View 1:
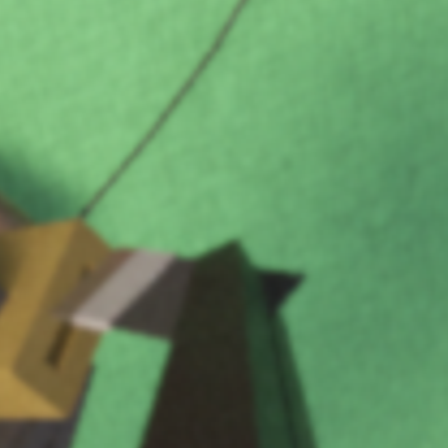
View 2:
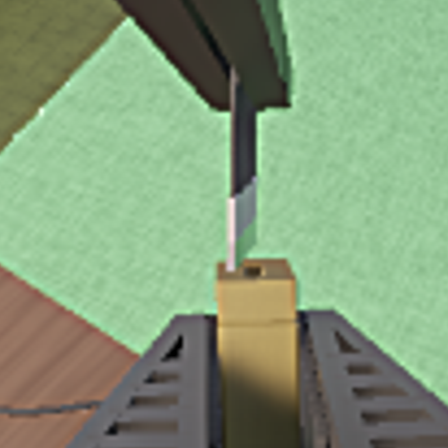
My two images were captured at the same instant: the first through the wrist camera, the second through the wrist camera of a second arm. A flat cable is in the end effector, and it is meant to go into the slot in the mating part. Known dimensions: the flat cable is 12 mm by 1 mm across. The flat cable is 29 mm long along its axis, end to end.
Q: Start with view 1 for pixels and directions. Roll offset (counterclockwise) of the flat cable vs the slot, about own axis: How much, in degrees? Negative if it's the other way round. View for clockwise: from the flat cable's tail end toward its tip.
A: -16
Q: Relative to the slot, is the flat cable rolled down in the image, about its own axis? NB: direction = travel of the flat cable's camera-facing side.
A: No
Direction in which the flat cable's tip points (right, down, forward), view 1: [-0.72, -0.08, 0.68]
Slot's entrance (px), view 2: (253, 269)
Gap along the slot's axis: 1.4 mm
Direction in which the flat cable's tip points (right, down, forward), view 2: [-0.03, 0.95, 0.32]
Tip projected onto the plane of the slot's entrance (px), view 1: (78, 281)
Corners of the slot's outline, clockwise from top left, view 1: (88, 263), (99, 273), (59, 369), (47, 360)
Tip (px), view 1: (86, 280)
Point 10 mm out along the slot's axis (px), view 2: (251, 195)
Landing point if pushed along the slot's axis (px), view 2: (242, 266)
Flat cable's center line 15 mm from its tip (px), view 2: (244, 150)
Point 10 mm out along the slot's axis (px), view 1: (136, 309)
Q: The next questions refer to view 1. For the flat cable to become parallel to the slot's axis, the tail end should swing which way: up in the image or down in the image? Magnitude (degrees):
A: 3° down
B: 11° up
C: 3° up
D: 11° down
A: B
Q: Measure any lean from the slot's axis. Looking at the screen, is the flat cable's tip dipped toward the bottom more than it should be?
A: No
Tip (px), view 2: (242, 256)
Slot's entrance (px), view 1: (74, 315)
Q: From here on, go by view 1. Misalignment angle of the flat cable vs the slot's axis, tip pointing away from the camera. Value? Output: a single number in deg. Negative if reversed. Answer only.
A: 6
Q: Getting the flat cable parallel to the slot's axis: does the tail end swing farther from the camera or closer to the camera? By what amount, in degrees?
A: 6° farther
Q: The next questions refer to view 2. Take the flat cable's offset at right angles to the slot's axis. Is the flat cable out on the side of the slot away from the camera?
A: Yes
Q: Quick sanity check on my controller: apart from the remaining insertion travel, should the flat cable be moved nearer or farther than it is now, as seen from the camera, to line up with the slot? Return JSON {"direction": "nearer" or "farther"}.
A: {"direction": "nearer"}
